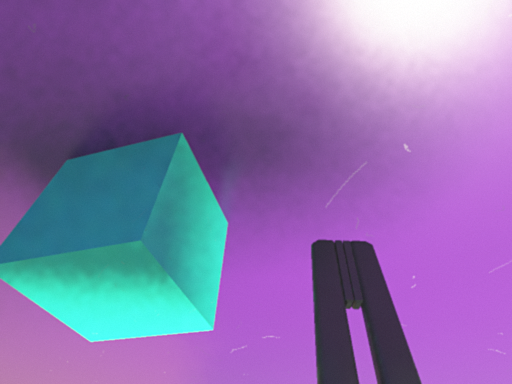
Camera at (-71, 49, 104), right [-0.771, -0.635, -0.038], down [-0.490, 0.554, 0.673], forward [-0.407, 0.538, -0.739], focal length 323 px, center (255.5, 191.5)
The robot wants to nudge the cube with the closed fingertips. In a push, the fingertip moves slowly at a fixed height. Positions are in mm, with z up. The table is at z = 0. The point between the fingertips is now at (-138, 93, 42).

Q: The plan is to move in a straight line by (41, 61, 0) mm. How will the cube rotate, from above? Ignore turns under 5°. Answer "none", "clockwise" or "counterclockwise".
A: none

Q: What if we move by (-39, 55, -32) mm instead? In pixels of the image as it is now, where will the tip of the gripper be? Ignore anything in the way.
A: (298, 276)

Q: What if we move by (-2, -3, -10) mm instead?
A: (347, 218)

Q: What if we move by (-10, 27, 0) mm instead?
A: (300, 291)

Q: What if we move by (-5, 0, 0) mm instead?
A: (352, 250)
